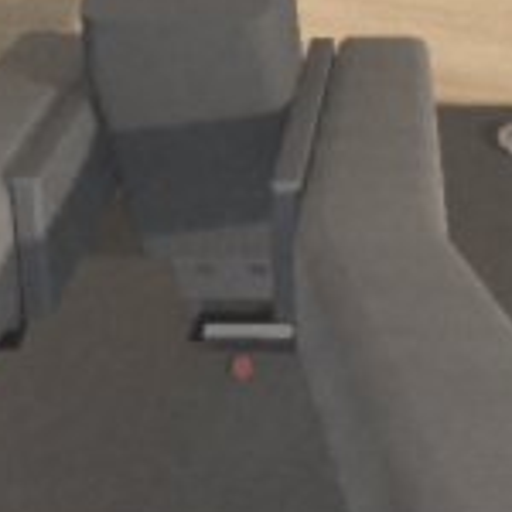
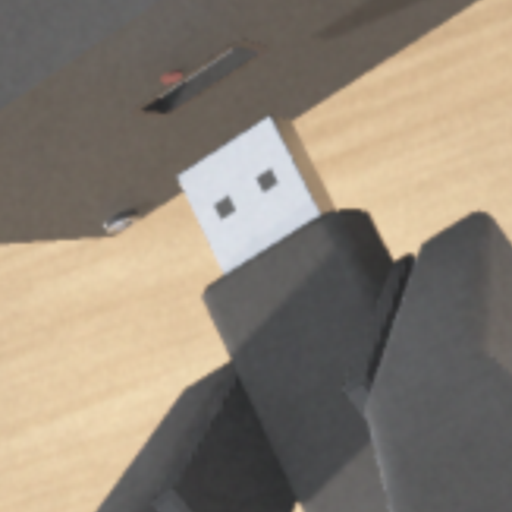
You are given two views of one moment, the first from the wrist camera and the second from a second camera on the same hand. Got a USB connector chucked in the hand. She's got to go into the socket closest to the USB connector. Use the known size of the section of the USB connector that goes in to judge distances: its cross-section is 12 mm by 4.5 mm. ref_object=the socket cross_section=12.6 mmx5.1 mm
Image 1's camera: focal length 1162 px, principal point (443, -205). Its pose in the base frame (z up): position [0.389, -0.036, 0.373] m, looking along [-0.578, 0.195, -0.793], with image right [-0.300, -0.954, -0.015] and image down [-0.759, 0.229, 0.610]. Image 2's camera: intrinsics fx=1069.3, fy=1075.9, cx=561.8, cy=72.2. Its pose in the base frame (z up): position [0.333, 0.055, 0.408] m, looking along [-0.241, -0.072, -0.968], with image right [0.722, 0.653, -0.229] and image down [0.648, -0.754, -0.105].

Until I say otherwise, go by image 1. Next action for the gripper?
It's lined up and straight, so push it straight in.
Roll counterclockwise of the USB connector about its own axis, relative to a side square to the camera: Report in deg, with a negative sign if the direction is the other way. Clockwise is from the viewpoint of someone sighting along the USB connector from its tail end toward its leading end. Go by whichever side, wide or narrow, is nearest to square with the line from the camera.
-19
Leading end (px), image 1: (241, 279)
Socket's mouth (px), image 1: (249, 318)
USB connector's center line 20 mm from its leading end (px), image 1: (218, 164)
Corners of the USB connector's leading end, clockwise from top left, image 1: (188, 258), (301, 260), (296, 300), (179, 299)
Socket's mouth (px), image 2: (201, 80)
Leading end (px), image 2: (233, 145)
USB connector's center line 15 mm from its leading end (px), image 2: (297, 275)
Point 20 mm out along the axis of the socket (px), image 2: (284, 249)
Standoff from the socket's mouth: 0.0079 m
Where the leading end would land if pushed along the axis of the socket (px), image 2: (201, 80)
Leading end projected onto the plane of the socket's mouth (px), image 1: (249, 318)
